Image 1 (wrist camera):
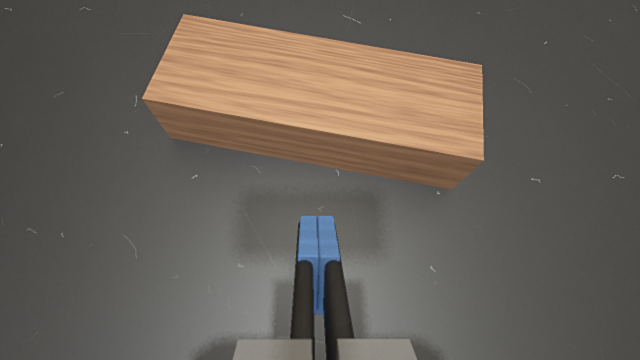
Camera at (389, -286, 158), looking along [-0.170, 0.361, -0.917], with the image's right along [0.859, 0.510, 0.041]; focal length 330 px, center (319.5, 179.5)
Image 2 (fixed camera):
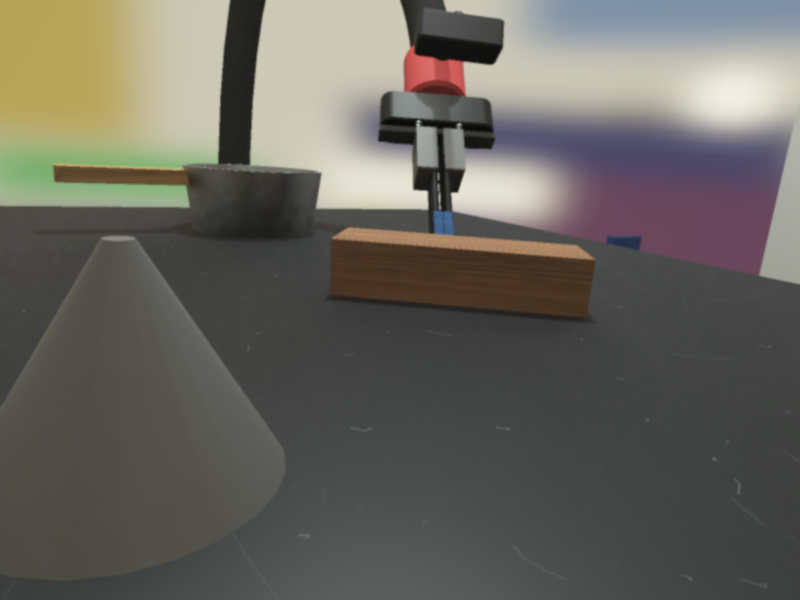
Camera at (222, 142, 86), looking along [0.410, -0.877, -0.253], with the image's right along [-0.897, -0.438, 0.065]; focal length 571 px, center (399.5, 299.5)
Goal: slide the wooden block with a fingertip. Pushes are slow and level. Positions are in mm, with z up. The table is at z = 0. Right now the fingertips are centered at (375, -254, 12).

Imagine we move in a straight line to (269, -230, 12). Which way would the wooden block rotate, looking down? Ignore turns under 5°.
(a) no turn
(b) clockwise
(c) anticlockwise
b
